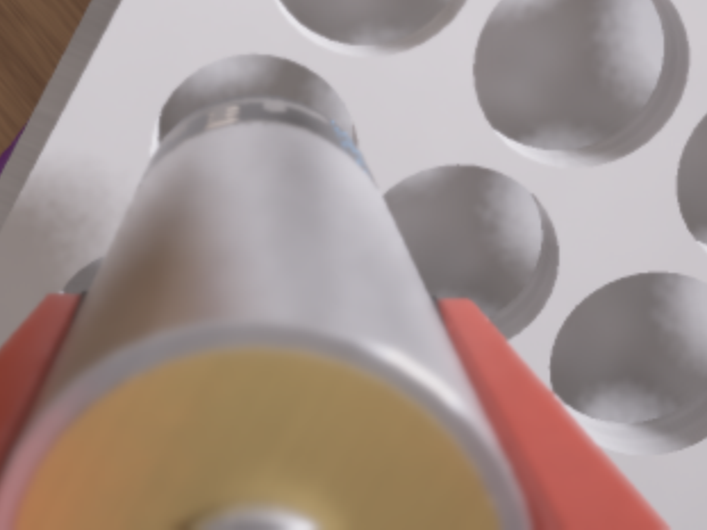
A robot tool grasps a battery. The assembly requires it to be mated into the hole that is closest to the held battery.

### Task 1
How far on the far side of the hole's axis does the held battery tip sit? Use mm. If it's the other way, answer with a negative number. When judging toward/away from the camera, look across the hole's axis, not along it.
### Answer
0
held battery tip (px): (257, 210)
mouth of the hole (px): (254, 154)
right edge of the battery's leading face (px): (376, 211)
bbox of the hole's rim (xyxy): [151, 54, 357, 250]
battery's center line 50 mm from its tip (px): (257, 462)
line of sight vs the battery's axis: 20.7°
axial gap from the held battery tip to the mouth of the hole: 22 mm
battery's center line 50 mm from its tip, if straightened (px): (258, 512)
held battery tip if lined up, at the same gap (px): (254, 213)
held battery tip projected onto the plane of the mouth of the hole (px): (257, 152)
